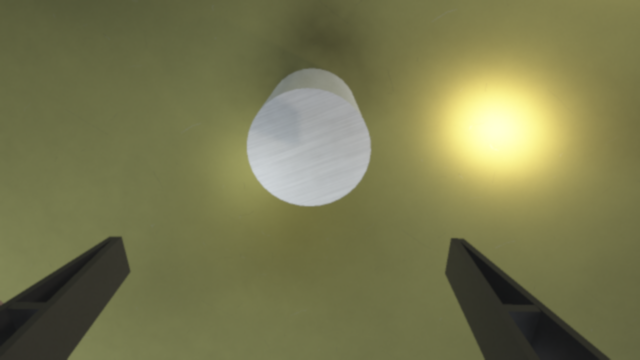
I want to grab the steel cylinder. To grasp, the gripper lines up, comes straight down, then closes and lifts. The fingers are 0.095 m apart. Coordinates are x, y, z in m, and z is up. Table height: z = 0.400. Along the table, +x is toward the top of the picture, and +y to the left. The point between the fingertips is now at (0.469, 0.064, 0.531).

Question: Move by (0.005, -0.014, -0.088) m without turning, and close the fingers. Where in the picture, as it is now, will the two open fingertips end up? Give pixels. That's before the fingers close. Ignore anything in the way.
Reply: (236, 145) and (422, 146)

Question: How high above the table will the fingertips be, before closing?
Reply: 0.043 m

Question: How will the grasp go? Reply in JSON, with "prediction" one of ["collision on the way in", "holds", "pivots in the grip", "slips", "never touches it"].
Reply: {"prediction": "holds"}
